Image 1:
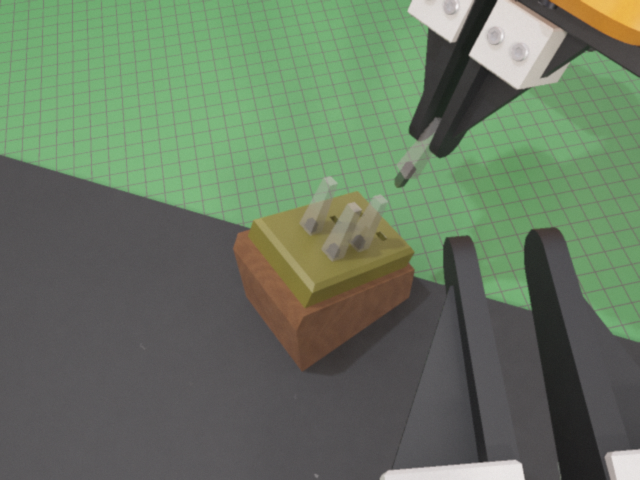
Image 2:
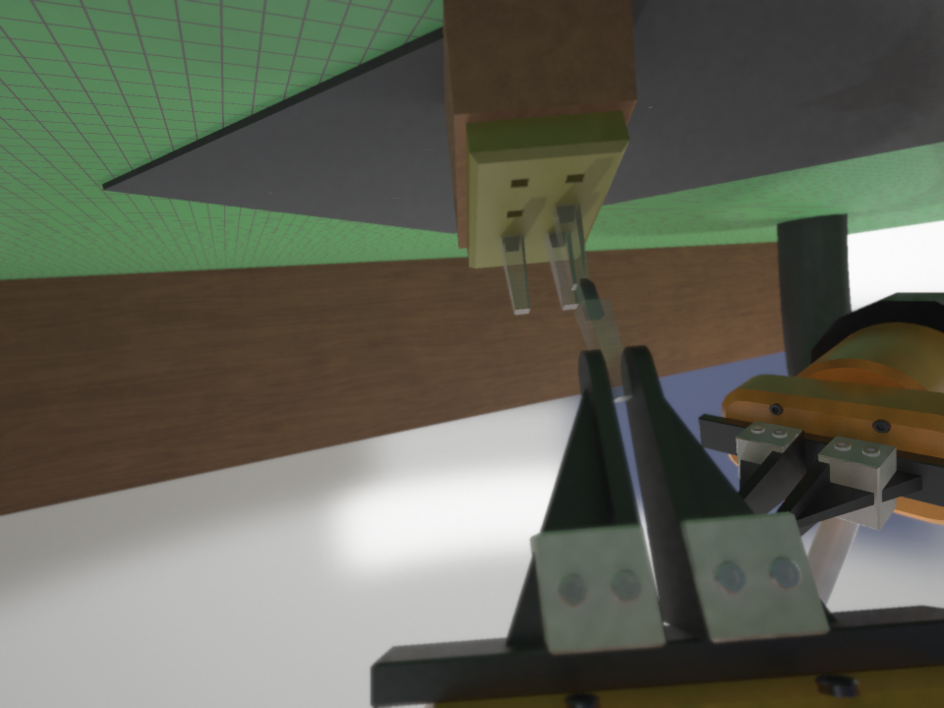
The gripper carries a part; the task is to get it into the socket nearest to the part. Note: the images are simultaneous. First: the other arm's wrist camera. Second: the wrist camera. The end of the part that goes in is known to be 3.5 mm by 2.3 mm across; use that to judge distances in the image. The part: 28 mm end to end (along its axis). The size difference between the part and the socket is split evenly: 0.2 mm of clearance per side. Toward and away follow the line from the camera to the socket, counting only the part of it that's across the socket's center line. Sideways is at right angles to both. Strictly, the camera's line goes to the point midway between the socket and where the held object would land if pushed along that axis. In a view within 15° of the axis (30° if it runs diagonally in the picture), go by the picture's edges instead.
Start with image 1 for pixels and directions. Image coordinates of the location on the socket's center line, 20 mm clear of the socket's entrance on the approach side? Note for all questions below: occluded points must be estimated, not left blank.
(403, 195)
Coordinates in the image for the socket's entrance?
(381, 236)
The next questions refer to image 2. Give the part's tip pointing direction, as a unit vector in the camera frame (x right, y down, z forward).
[-0.20, -0.91, 0.37]
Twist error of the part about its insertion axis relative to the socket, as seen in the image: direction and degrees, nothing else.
clockwise 13°
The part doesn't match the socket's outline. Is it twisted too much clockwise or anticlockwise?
clockwise
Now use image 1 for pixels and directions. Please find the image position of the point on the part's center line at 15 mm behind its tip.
(420, 153)
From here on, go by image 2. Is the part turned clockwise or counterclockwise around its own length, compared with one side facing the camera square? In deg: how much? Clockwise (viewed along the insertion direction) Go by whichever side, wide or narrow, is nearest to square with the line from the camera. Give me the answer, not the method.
33° clockwise
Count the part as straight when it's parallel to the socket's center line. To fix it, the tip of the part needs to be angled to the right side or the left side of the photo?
It needs to be angled to the right side.
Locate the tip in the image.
(582, 279)
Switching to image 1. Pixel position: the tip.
(396, 186)
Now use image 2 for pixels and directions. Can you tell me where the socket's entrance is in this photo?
(575, 178)
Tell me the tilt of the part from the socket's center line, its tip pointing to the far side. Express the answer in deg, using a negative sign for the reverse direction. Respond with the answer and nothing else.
+2
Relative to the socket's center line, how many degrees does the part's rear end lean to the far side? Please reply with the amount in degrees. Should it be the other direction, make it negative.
-2
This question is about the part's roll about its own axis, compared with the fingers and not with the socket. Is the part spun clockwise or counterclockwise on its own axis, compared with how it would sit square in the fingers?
clockwise
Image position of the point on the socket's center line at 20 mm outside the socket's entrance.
(591, 254)
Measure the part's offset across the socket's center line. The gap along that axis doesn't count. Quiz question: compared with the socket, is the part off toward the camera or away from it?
Away from it
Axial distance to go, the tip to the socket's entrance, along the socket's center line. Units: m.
0.0238 m
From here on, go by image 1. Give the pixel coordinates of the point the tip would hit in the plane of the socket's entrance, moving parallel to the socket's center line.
(370, 235)
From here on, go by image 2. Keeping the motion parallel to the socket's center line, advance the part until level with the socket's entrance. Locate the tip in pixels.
(564, 190)
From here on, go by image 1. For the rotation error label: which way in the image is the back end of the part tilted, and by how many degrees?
Right, 7°
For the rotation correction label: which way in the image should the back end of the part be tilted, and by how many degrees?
Left, 7°
